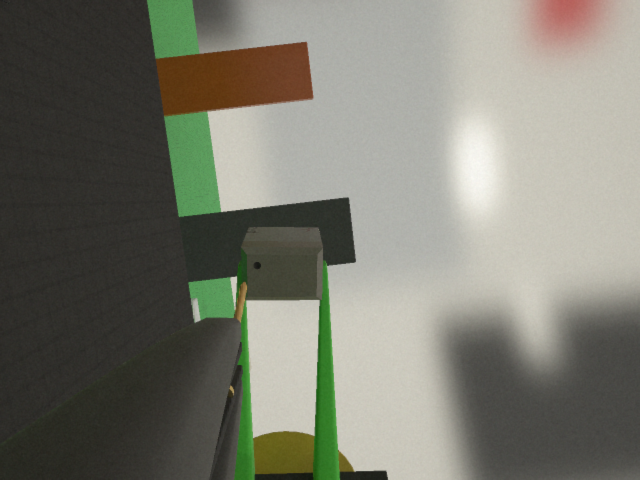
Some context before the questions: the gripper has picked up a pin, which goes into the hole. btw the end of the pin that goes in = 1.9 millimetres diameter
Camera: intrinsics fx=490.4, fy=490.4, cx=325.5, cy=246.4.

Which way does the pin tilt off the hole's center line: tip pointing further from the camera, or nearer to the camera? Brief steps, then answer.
If it were straight, the pin would be seen about 20° from end-on
It's seen about 28° from end-on
Its back end leans 28 - 20 = 8° further from the camera, so its tip points nearer to the camera
=> Nearer

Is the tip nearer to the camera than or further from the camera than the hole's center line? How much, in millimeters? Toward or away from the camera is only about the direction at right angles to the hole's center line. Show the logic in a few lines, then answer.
Tip at [244, 282], hole at [257, 265]
Gap along the axis ≈ 24.8 mm
Pushed straight in, it lands at [251, 256]
Its miss has a component of 7.3 px nearer to the camera
Scale that way ≈ 3.0 px/mm
Offset = 7.3 / 3.0 = 2.4 mm
=> Nearer, 2.4 mm

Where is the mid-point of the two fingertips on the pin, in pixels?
[231, 357]

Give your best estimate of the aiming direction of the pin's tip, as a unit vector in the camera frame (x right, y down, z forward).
[-0.06, -0.40, 0.91]

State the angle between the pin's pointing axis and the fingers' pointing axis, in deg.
9 degrees

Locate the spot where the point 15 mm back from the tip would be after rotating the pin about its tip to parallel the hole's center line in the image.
[238, 302]
